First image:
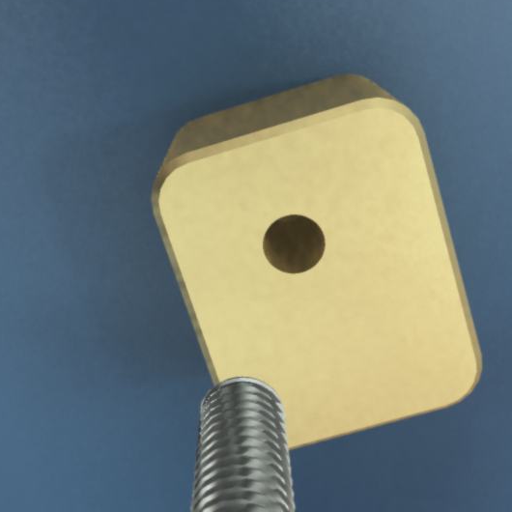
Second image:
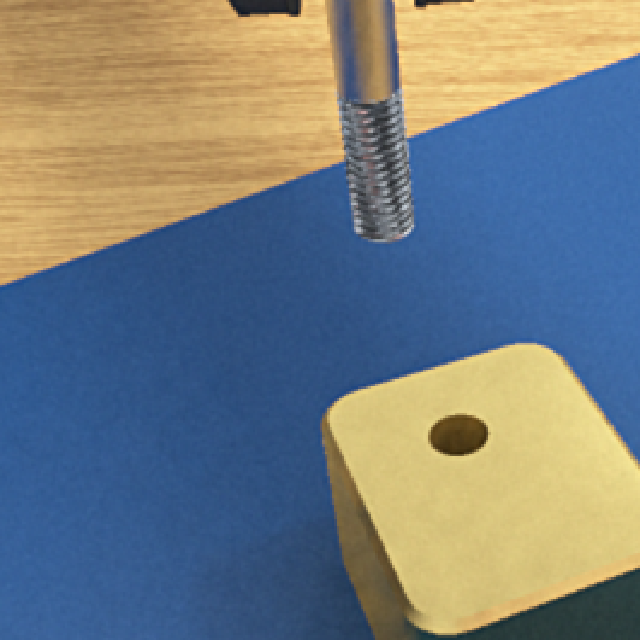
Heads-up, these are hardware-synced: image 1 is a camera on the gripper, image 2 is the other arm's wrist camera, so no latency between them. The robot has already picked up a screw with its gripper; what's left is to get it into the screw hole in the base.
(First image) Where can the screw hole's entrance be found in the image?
(294, 244)

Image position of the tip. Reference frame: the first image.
(242, 412)

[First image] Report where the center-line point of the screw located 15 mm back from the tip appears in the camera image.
(242, 502)

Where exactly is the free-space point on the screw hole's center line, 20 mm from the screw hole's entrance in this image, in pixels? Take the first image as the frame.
(302, 289)

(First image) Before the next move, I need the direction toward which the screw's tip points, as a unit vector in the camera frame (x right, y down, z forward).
[0.00, -0.24, 0.97]

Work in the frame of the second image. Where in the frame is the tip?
(384, 226)

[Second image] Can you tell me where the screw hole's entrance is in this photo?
(458, 435)

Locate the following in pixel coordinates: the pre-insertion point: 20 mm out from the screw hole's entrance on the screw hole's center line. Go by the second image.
(452, 351)

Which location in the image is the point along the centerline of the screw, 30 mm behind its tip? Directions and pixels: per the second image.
(365, 58)

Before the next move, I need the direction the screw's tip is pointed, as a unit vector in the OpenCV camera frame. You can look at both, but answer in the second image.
[0.00, 0.80, 0.60]

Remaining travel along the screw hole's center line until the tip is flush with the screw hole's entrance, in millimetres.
49 mm

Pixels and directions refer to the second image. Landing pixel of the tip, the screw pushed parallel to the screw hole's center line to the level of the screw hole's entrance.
(409, 449)

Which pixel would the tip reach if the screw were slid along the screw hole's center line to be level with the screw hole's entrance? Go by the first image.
(242, 258)

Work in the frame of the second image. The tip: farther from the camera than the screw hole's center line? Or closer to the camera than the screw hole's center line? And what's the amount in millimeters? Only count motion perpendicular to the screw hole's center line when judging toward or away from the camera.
closer, 3 mm

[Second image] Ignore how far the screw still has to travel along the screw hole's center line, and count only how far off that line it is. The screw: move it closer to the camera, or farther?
Farther

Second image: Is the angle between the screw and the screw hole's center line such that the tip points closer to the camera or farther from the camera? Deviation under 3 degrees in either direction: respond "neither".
neither

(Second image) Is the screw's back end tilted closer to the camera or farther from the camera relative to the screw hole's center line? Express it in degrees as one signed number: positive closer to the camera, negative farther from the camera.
0.7
